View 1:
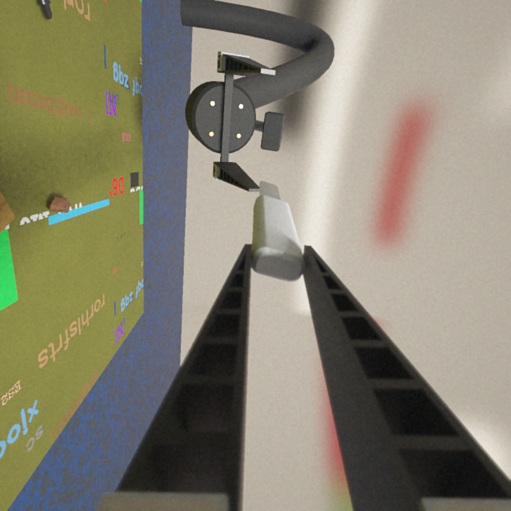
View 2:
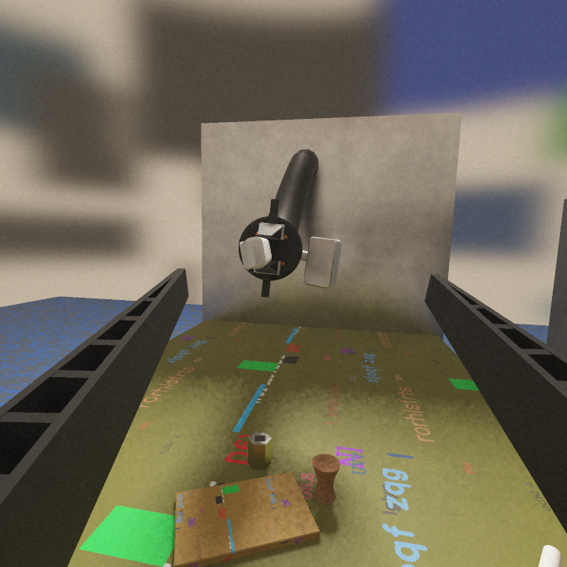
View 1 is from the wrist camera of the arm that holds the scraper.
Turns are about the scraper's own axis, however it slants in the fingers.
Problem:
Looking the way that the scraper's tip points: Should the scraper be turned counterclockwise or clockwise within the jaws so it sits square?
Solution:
Counterclockwise
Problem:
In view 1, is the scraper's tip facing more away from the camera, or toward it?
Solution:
Away
